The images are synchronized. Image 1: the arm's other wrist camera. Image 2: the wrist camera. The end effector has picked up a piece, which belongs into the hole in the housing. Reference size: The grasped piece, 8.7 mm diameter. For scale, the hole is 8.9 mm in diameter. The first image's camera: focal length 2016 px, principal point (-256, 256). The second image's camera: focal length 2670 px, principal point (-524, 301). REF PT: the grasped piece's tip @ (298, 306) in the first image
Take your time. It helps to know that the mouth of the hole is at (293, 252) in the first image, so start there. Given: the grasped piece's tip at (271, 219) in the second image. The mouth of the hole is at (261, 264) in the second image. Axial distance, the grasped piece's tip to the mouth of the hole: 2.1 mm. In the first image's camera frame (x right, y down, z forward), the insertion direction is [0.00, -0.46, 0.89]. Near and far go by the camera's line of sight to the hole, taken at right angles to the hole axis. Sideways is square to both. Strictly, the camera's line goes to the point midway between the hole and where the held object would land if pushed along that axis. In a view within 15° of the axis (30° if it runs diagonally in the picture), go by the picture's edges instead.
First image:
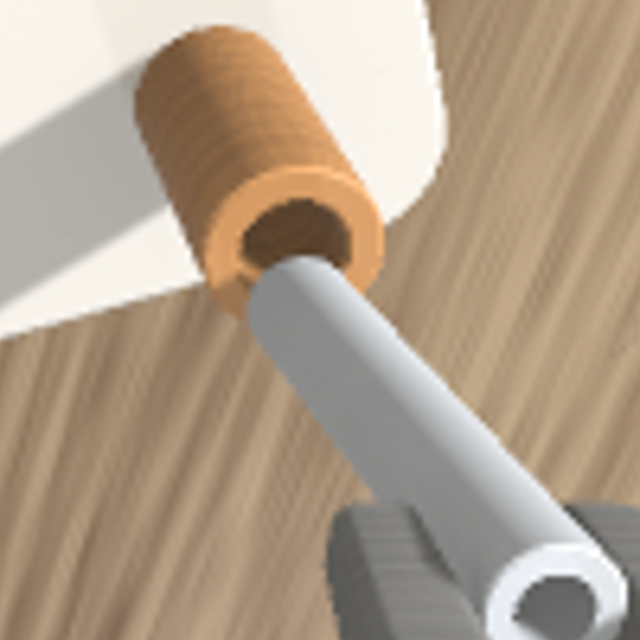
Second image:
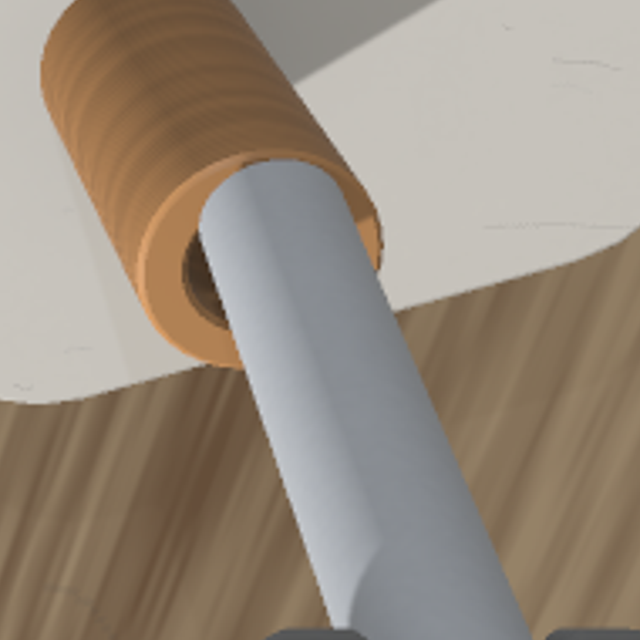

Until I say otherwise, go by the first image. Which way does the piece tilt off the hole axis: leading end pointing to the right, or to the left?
left
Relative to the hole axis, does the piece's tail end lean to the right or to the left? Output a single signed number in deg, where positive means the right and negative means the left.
5.7
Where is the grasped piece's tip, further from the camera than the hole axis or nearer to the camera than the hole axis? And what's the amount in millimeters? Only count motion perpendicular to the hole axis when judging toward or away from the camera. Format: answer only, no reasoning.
further, 3.7 mm
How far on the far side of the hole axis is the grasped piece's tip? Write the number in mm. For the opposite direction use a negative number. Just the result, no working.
3.7
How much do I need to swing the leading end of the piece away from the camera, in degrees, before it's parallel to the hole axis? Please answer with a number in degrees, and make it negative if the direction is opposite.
-6.7
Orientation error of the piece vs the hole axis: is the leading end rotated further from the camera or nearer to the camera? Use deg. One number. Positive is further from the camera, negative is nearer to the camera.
6.7
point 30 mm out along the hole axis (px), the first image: (398, 448)
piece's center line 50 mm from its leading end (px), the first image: (540, 594)
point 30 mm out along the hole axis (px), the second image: (411, 519)
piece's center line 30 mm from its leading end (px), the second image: (396, 545)
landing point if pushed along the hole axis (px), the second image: (262, 205)
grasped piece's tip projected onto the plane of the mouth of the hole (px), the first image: (292, 294)
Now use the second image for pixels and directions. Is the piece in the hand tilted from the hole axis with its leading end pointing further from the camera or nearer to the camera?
nearer
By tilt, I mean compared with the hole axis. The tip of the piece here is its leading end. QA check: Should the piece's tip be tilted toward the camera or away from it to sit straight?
The tip should be tilted 6.3° away from the camera.
